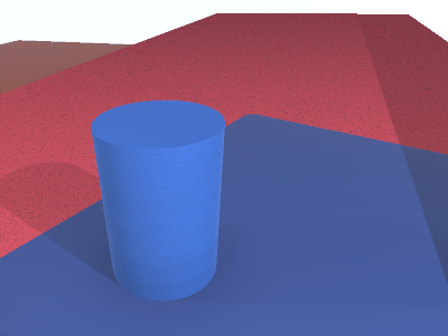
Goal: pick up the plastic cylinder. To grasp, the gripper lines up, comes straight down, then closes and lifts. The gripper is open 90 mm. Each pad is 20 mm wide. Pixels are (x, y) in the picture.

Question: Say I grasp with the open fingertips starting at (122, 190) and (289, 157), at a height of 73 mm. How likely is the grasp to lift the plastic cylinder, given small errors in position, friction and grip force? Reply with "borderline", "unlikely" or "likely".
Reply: unlikely
